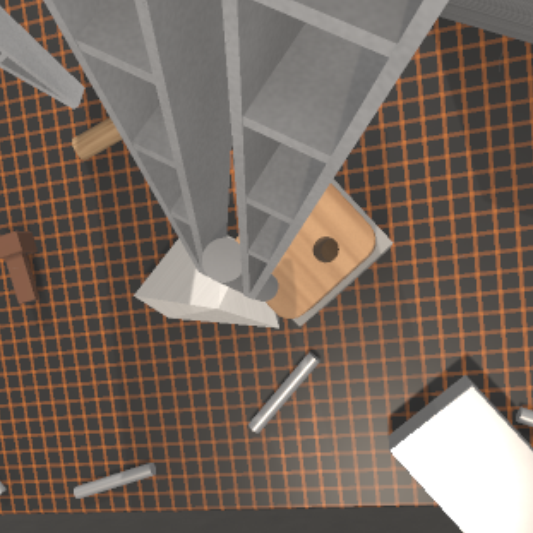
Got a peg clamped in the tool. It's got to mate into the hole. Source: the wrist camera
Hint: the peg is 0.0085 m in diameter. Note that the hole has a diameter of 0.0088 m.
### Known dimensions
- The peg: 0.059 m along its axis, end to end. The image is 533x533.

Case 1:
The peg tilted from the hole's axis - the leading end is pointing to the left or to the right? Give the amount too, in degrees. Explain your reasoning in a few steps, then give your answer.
Leading end at (263, 286)
50 mm back along its center line: (232, 265)
If it were straight, that would be at (216, 298)
The difference has a component of 15.2 px to the right
At about 4.74 px/mm, that's 15.2 / 4.74 = 3.2 mm
Its back end leans asin(3.2 / 50) = 4° that way, so its leading end points to the left
Answer: left, 4°
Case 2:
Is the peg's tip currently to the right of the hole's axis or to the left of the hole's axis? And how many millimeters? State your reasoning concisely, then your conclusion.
Leading end at (263, 286), hole at (325, 249)
Gap along the axis ≈ 40.8 mm
Pushed straight in, it lands at (286, 281)
Its miss has a component of 39.1 px to the left
Scale that way ≈ 2.89 px/mm
Offset = 39.1 / 2.89 = 13.5 mm
Answer: left, 13.5 mm
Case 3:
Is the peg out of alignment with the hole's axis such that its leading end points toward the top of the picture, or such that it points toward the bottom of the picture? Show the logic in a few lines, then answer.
Leading end at (263, 286)
50 mm back along its center line: (232, 265)
If it were straight, that would be at (216, 298)
The difference has a component of 32.6 px toward the top of the picture
At about 4.92 px/mm, that's 32.6 / 4.92 = 6.6 mm
Its back end leans asin(6.6 / 50) = 8° that way, so its leading end points toward the bottom of the picture
Answer: down
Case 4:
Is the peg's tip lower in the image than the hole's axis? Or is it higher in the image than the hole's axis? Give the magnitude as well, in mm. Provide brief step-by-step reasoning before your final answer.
Leading end at (263, 286), hole at (325, 249)
Gap along the axis ≈ 40.8 mm
Pushed straight in, it lands at (286, 281)
Its miss has a component of 31.6 px toward the bottom of the picture
Scale that way ≈ 2.92 px/mm
Offset = 31.6 / 2.92 = 10.8 mm
Answer: lower, 10.8 mm
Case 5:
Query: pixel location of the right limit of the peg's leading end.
(278, 286)
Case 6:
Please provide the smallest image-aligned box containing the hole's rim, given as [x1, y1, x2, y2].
[313, 236, 338, 262]
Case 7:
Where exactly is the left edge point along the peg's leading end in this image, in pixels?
(248, 286)
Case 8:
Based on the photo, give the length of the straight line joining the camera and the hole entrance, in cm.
21.1 cm
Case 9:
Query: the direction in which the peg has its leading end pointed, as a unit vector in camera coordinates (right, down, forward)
[0.17, 0.00, 0.98]
